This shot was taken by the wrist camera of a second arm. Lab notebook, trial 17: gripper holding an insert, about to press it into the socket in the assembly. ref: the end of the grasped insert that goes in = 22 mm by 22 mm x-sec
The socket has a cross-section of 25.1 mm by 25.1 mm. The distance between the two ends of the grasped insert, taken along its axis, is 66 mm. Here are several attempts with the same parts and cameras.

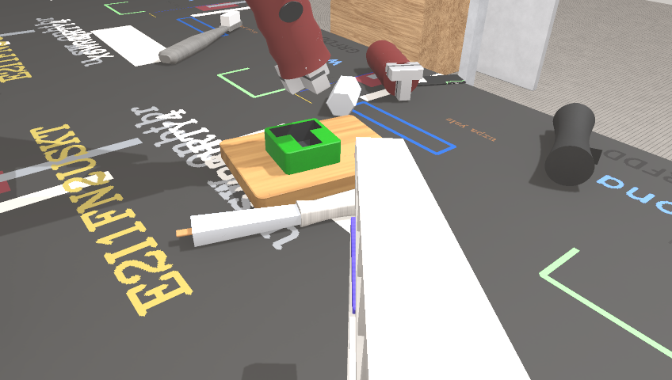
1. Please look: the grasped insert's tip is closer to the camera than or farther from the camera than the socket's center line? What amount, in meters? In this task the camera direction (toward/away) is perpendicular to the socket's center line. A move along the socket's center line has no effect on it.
Farther, 0.0037 m
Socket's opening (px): (301, 134)

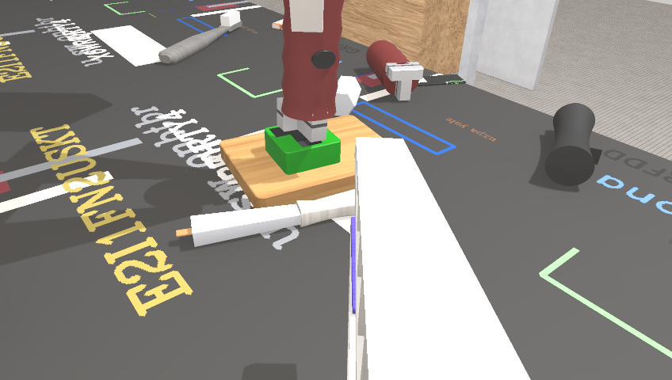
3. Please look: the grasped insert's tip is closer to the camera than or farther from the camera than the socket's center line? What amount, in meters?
Closer, 0.0116 m
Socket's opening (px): (301, 134)

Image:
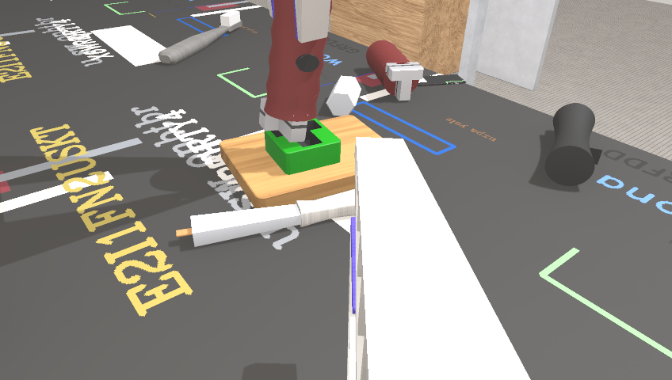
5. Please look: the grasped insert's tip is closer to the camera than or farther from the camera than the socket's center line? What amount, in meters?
Closer, 0.0032 m
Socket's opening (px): (301, 134)

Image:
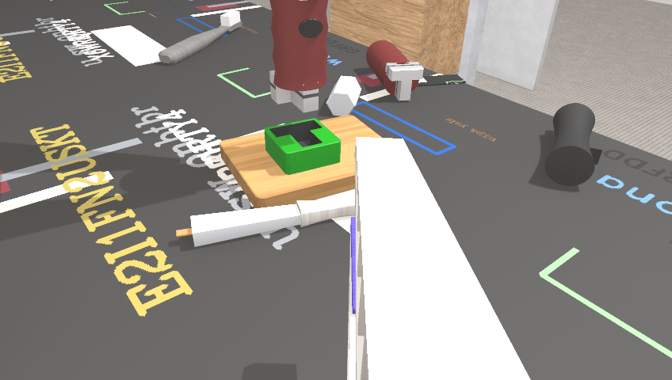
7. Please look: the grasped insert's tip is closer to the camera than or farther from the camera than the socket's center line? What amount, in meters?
0.0000 m
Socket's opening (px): (301, 134)

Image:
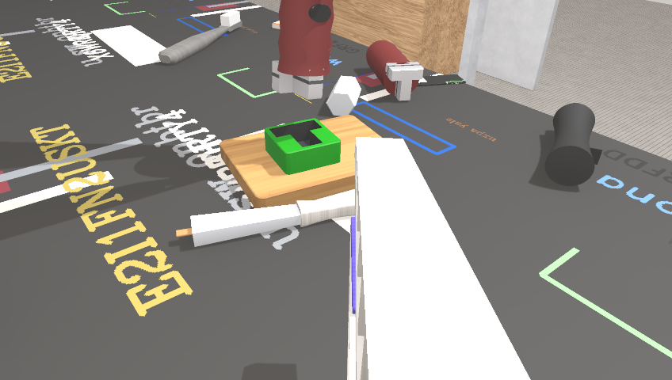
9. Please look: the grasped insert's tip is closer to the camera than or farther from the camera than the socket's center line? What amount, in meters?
Farther, 0.0043 m
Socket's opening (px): (301, 134)

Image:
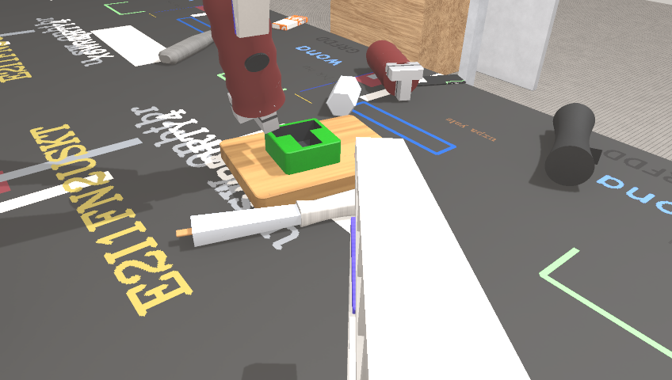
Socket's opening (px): (301, 134)

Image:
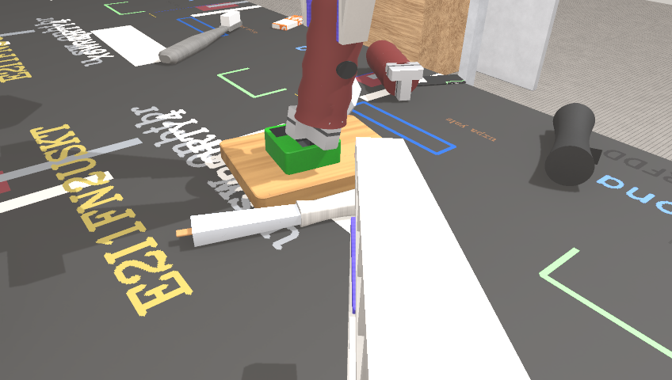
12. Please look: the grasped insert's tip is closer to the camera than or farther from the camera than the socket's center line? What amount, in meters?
Closer, 0.0104 m
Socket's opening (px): (301, 134)

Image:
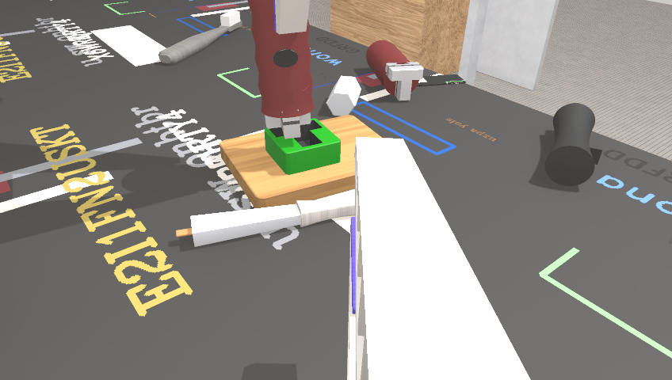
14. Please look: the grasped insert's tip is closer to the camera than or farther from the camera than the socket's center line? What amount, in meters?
Closer, 0.0024 m
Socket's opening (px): (301, 134)
